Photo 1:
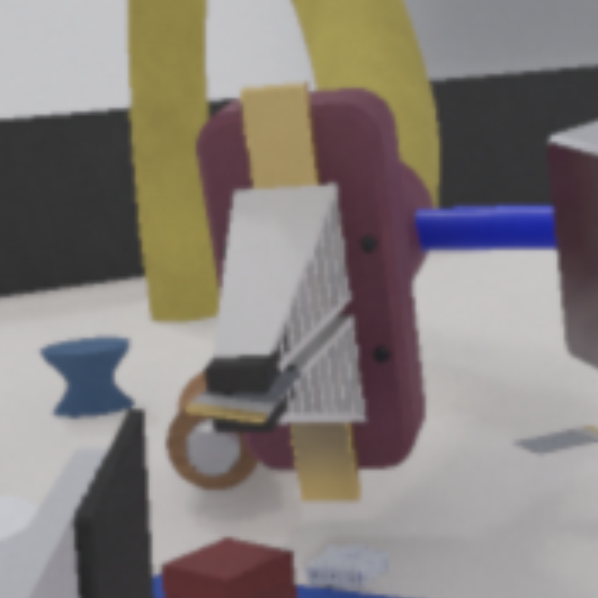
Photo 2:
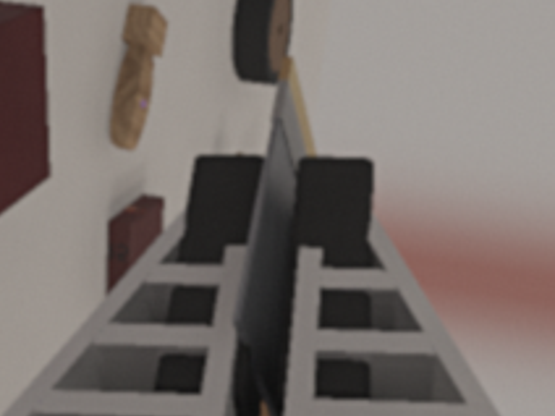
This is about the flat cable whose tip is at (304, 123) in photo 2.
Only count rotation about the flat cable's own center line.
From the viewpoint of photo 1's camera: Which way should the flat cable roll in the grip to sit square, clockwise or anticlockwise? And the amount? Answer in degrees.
anticlockwise, 9 deg
